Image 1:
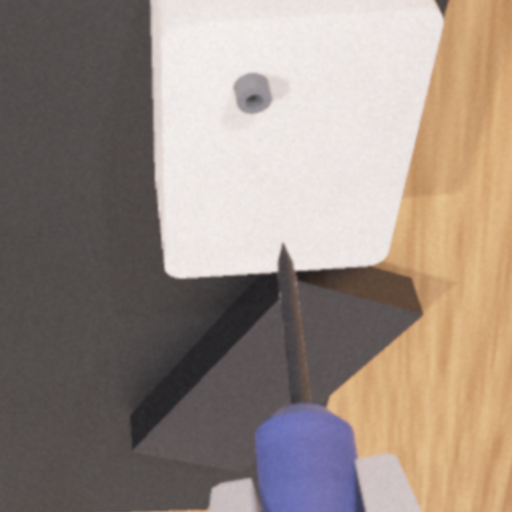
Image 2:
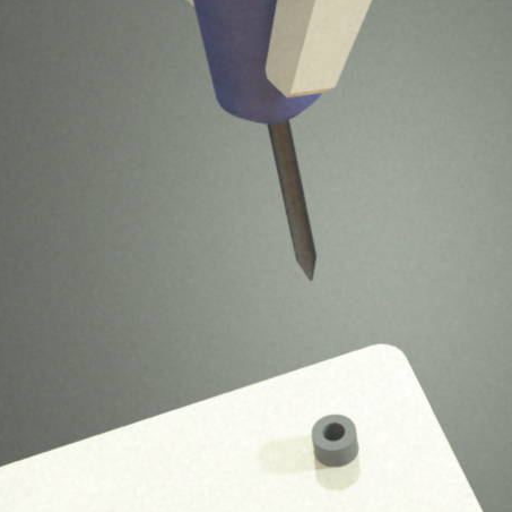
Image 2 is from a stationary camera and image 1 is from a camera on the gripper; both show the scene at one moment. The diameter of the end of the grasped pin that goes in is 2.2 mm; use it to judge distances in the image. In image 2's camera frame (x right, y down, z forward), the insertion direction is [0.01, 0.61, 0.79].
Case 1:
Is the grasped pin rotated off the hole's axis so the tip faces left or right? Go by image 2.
Right

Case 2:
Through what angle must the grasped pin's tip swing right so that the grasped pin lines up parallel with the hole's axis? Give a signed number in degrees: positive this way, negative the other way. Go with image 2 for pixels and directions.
-2

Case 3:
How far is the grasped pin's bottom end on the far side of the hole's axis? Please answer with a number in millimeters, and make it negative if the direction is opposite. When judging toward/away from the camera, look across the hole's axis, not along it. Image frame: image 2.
0.5

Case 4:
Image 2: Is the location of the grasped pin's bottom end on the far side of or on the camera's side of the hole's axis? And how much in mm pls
0.5 mm to the far side

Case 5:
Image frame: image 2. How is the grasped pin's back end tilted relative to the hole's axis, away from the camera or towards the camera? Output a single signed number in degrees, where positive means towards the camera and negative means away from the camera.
-4

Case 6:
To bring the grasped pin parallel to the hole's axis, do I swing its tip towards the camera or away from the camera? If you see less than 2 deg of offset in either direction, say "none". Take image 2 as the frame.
Away

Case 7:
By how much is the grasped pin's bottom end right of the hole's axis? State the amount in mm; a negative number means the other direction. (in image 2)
0.0

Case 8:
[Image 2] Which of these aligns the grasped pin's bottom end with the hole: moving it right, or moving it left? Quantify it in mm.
0.0 mm
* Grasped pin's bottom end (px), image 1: (282, 242)
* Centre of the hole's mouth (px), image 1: (254, 101)
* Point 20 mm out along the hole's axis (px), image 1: (277, 204)
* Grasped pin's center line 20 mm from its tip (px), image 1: (298, 384)
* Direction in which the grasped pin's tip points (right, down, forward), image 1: [0.04, -0.71, 0.70]
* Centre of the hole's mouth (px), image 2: (333, 431)
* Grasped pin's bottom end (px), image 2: (311, 280)
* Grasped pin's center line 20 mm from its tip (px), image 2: (280, 134)
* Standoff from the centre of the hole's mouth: 26.4 mm
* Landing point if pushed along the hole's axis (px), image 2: (333, 428)
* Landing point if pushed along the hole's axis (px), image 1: (251, 101)

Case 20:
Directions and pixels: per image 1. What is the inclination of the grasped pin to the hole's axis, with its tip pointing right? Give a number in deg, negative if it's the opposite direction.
5
